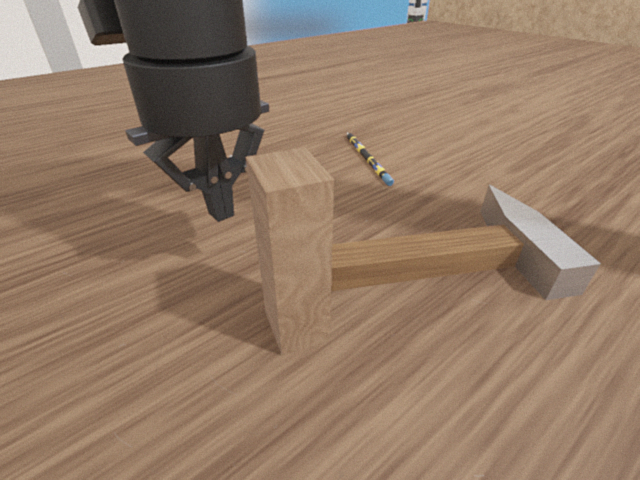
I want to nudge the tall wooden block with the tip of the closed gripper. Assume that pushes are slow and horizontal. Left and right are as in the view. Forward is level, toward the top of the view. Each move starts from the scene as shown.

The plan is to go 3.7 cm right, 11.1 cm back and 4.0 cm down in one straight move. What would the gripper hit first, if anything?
The tall wooden block

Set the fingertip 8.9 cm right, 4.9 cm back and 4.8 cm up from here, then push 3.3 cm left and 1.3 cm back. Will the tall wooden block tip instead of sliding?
Yes.

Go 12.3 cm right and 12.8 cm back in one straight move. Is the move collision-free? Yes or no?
No
